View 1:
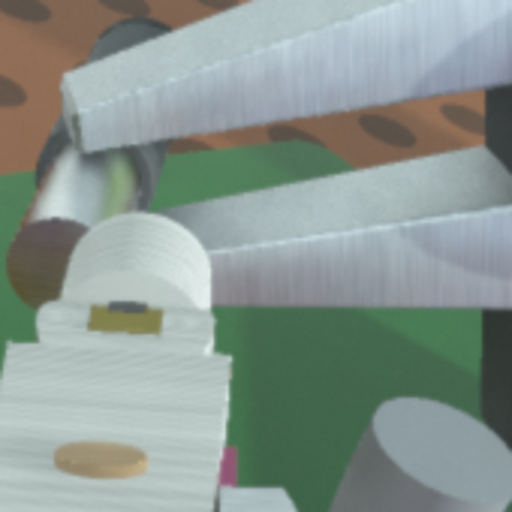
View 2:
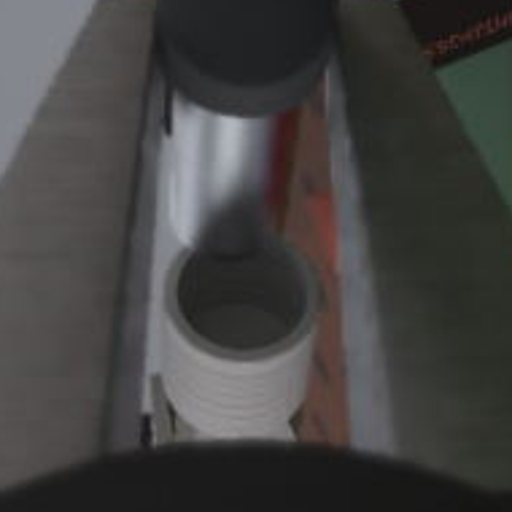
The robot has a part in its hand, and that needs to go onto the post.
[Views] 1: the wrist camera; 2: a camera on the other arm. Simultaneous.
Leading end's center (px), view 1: (139, 279)
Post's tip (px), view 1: (59, 268)
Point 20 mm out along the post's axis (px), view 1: (34, 328)
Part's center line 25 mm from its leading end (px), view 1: (127, 359)
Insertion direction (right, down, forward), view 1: [0.16, -0.51, 0.84]
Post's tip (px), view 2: (227, 210)
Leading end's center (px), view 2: (242, 291)
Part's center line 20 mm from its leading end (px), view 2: (235, 369)
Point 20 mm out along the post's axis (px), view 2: (220, 284)
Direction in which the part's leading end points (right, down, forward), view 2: [0.05, -0.70, -0.71]
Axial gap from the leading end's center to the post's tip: 0.7 mm
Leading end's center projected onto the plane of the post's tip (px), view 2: (242, 288)
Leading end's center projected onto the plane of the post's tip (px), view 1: (140, 277)

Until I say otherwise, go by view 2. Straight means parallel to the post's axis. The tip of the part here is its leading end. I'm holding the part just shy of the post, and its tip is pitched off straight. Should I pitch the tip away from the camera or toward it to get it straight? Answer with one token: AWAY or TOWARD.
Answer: TOWARD

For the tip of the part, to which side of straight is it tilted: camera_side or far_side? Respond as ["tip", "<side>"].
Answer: ["tip", "far_side"]

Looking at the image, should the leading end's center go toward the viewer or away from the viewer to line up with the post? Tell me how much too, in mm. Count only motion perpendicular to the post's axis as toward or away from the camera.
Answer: 11.3 mm away

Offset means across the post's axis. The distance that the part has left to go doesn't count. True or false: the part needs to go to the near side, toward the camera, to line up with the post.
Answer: False
